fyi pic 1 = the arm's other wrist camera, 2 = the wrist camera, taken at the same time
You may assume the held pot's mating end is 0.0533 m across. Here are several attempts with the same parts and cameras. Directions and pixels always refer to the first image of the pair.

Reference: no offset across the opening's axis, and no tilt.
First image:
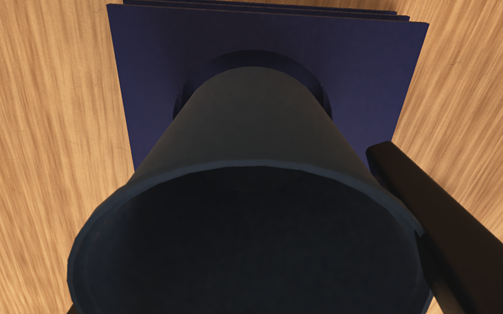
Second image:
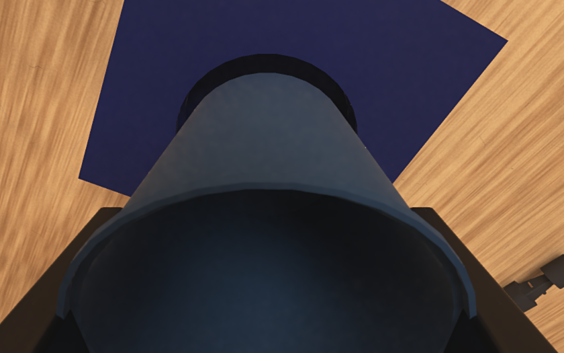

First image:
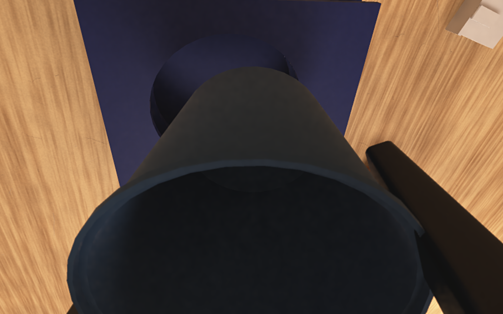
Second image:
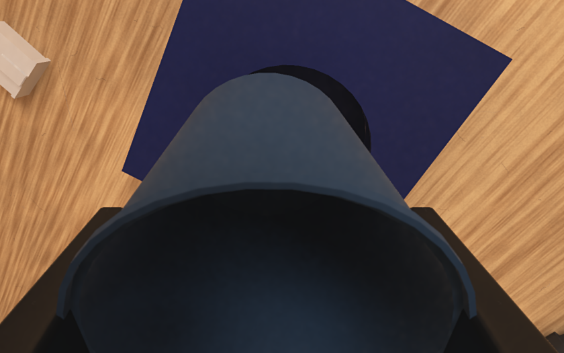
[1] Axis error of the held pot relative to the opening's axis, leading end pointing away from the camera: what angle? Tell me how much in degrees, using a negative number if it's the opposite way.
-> 7.2

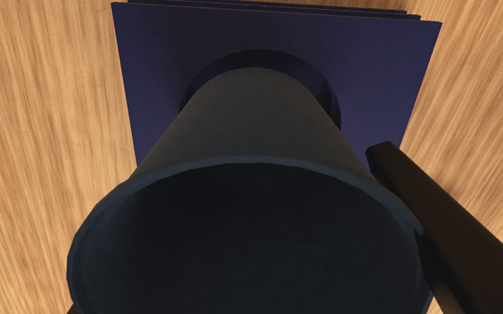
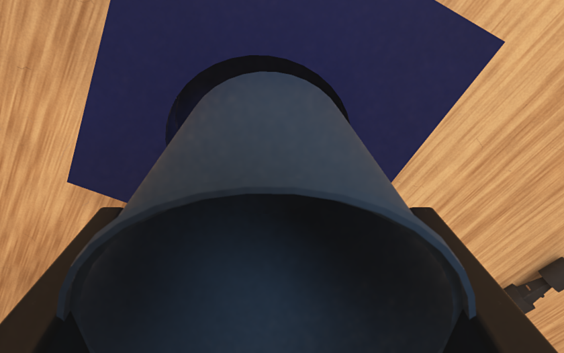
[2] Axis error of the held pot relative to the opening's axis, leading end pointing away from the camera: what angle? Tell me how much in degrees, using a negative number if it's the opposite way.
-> 0.5
